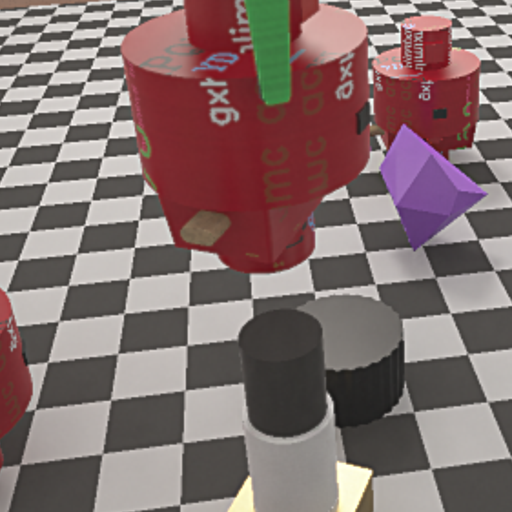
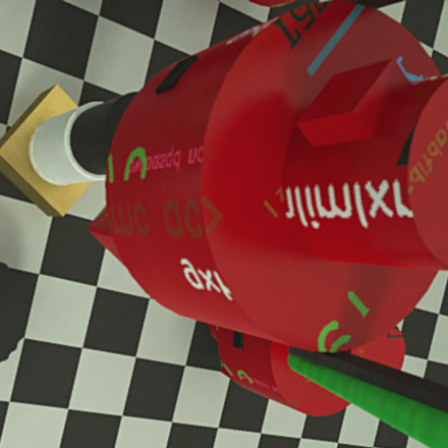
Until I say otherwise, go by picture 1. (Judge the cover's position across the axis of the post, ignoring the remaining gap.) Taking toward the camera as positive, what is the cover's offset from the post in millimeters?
-18.8 mm
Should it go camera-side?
Yes.
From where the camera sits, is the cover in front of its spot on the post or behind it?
behind
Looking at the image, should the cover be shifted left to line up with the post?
No
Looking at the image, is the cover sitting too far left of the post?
Yes
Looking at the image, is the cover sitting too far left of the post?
Yes
